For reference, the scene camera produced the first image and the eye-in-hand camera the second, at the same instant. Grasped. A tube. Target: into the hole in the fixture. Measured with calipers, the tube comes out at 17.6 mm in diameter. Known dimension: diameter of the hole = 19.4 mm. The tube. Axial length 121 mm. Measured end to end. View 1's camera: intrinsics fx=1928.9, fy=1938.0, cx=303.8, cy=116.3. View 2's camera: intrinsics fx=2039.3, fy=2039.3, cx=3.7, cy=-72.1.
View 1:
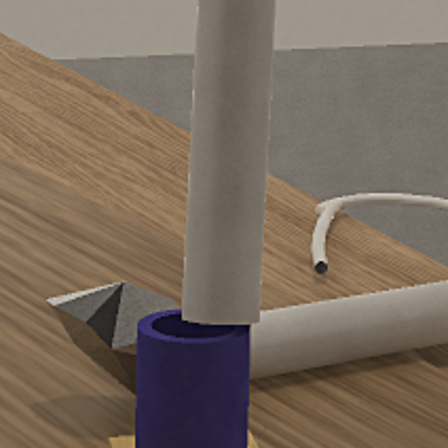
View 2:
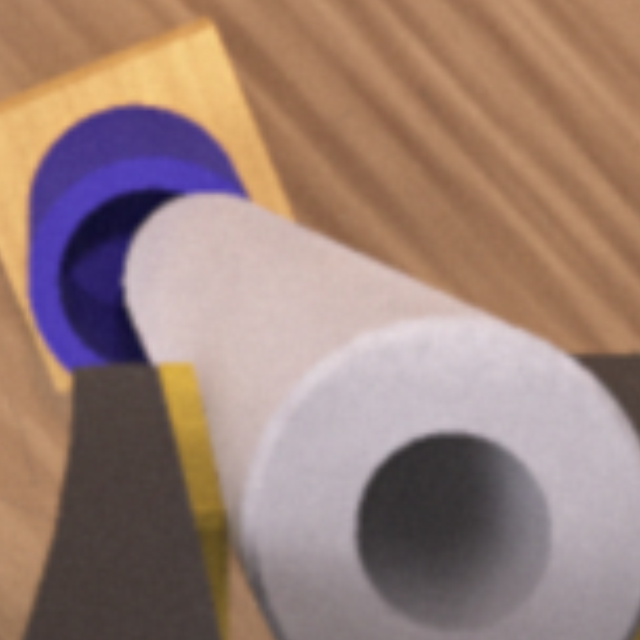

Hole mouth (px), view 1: (194, 325)
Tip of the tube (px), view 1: (220, 319)
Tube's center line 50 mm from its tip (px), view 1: (231, 96)
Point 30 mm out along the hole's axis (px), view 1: (196, 195)
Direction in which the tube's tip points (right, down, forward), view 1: [-0.05, 1.00, 0.02]
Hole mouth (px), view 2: (152, 281)
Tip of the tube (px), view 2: (211, 280)
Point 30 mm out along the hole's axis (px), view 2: (173, 369)
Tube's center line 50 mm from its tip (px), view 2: (266, 336)
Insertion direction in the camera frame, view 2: [0.01, -0.09, 1.00]
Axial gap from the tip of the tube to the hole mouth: 2 mm
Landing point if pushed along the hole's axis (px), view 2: (210, 276)
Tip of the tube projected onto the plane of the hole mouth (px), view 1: (220, 326)

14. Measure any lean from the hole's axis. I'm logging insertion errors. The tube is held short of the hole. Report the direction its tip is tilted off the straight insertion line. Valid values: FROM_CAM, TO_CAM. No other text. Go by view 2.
FROM_CAM

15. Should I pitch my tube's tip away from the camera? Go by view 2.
No.

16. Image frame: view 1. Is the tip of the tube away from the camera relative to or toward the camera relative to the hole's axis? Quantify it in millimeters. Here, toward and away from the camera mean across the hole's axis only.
Toward, 1 mm

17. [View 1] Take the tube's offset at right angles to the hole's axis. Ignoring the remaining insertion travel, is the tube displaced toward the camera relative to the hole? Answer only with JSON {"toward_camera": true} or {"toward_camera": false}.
{"toward_camera": true}
